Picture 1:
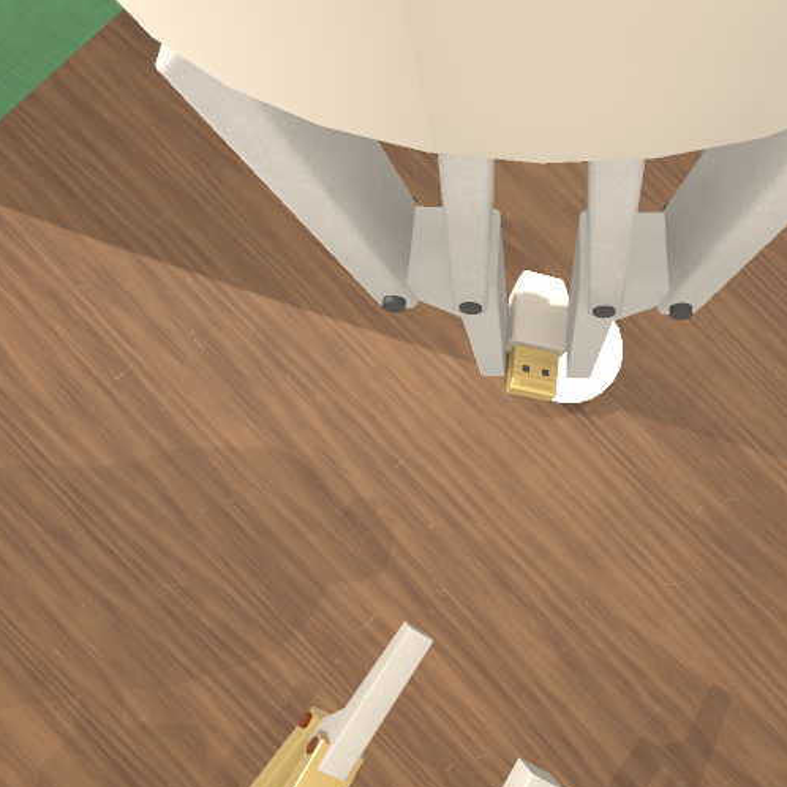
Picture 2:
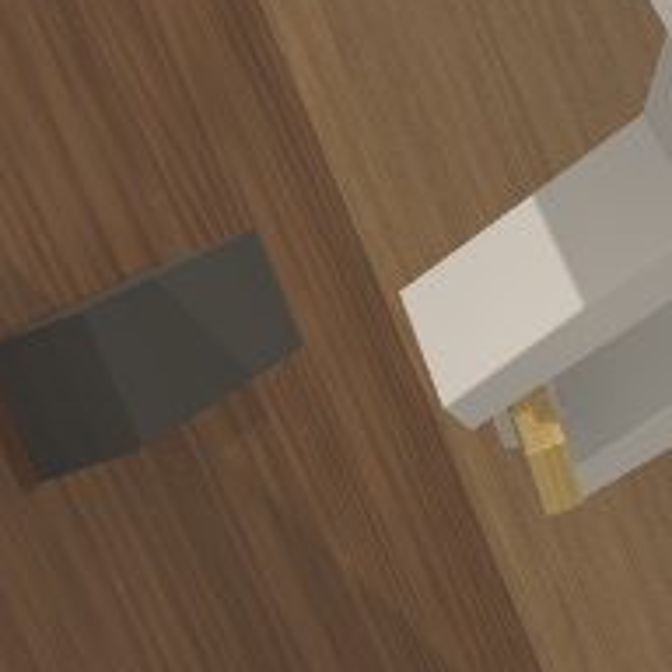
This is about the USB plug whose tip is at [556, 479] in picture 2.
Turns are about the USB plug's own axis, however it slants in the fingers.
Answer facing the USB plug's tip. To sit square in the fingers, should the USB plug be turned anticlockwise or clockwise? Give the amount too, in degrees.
anticlockwise, 20°
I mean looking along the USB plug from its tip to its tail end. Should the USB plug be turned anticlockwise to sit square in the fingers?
yes
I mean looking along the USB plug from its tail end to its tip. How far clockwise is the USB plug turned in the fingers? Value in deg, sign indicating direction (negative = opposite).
-20
